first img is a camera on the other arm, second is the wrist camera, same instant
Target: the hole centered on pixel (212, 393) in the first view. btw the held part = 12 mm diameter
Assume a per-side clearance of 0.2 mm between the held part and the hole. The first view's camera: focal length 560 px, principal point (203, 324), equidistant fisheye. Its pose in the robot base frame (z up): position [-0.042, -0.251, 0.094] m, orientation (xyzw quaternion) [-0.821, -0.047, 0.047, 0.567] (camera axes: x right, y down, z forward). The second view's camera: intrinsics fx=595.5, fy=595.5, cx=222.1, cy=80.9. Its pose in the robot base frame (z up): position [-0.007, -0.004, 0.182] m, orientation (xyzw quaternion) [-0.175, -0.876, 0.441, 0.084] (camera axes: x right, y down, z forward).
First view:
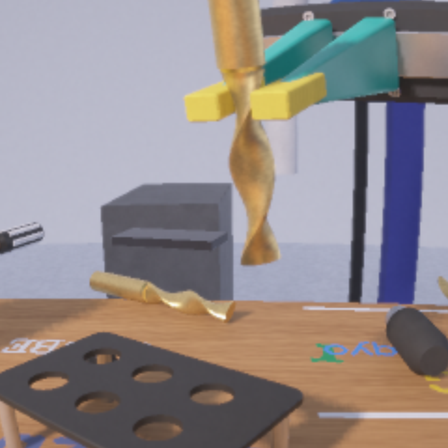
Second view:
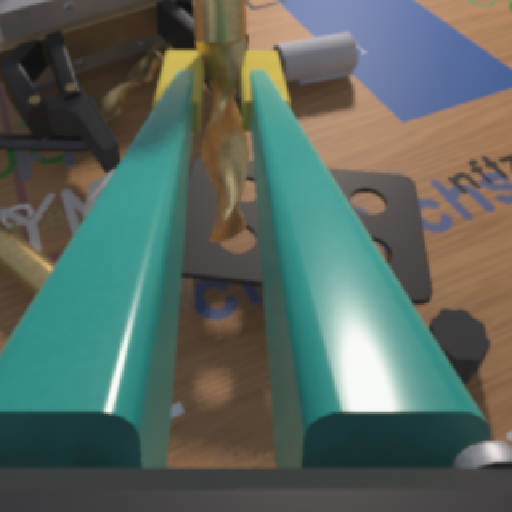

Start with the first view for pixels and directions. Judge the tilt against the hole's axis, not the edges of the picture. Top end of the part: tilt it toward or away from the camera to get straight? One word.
away
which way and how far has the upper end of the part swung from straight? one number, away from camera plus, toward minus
-14.2°
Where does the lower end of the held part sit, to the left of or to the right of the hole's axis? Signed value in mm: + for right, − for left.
13.4
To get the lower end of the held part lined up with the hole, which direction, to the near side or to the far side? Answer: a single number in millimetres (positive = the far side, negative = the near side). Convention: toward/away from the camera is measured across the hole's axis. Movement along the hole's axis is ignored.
-19.5
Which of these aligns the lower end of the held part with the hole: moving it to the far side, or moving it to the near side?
near side
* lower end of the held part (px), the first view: (260, 260)
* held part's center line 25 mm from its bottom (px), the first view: (252, 176)
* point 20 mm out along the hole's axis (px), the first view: (210, 323)
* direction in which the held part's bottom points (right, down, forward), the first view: [0.13, 0.82, 0.56]
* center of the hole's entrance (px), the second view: (237, 237)
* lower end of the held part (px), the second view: (228, 232)
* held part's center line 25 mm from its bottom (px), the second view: (224, 148)
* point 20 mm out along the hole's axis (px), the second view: (238, 195)
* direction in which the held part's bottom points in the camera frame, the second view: [0.03, 0.93, 0.37]
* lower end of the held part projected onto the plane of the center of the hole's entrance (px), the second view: (228, 301)
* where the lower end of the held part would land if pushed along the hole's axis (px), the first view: (259, 363)
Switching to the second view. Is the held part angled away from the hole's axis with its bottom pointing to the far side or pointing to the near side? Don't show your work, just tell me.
near side
